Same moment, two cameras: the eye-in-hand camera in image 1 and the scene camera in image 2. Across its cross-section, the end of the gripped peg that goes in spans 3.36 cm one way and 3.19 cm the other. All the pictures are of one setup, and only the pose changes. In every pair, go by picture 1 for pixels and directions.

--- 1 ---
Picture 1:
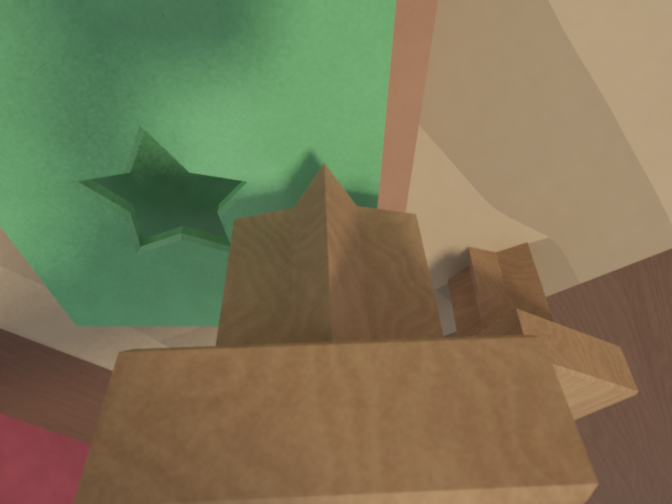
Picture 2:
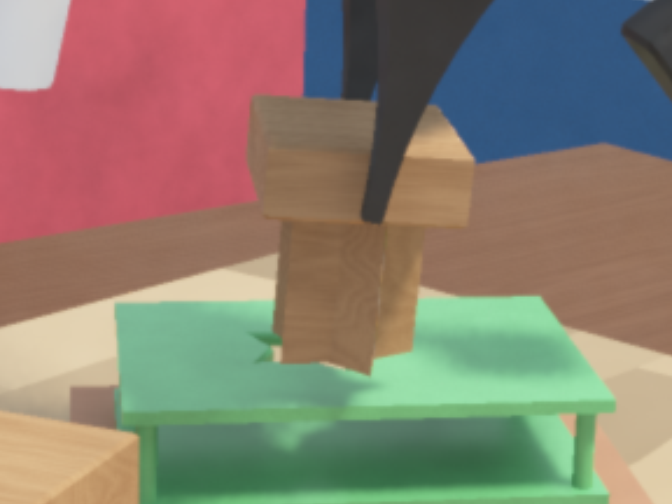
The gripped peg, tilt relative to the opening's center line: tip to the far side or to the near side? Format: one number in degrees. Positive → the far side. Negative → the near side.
3.7
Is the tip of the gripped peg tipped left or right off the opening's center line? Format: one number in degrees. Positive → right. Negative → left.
-1.5
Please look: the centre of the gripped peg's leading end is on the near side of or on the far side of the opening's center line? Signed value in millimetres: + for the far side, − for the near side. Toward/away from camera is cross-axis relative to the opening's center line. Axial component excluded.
-9.5

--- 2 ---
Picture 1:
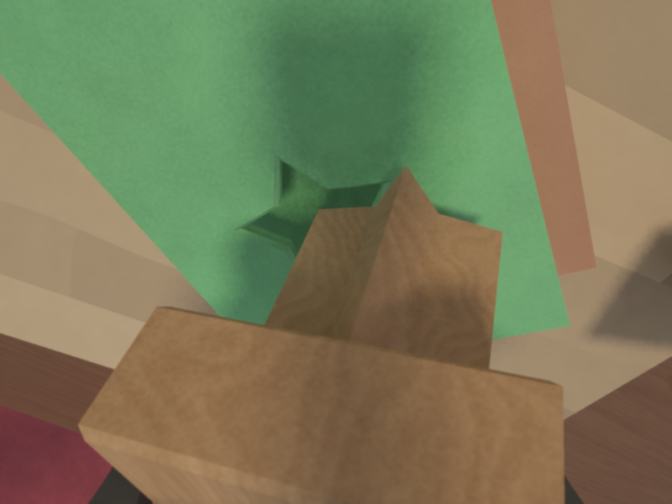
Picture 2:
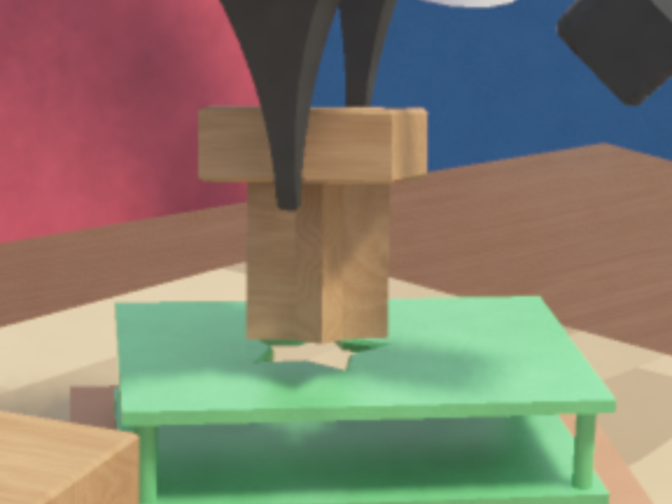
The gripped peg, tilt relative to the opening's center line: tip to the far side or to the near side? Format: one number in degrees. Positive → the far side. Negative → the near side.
-5.2
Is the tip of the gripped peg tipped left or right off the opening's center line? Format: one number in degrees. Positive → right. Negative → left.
10.2
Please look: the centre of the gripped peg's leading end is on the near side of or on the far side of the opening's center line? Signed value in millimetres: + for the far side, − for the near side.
-7.0
